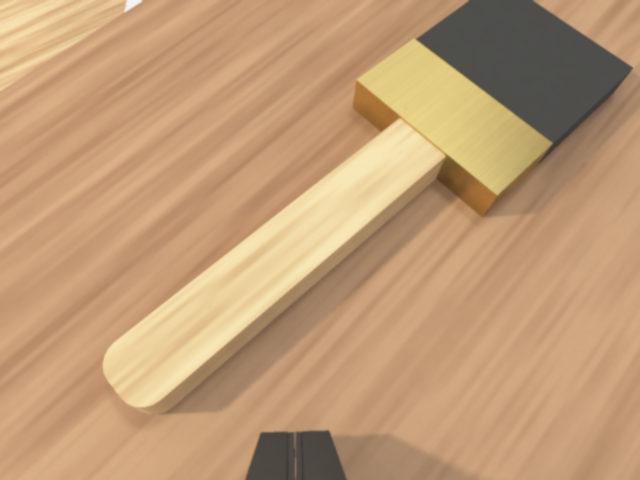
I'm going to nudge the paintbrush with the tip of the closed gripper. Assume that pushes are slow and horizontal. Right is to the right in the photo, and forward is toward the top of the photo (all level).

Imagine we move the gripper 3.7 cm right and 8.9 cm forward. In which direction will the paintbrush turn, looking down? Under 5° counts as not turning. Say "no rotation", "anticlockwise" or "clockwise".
clockwise

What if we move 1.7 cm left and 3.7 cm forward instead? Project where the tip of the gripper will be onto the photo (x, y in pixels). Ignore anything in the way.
[229, 300]
